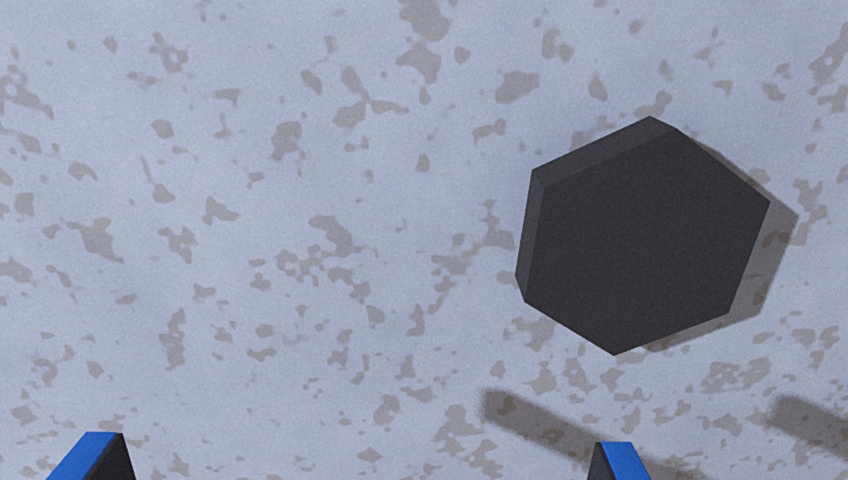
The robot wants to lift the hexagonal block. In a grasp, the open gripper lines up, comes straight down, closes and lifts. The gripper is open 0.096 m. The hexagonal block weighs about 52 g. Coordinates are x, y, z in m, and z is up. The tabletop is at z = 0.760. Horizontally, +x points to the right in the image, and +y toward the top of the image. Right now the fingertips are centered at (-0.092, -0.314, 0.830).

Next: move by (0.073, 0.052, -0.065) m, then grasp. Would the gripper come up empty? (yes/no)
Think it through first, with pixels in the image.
Open fingertips: (463, 136) and (797, 146)
Their height above the table: 0.005 m
Way in: clear.
The fingers overlap it by 0.012 m from their tips.
They meet a corner or a slope.
That's too steep for friction to hold.
Answer: yes
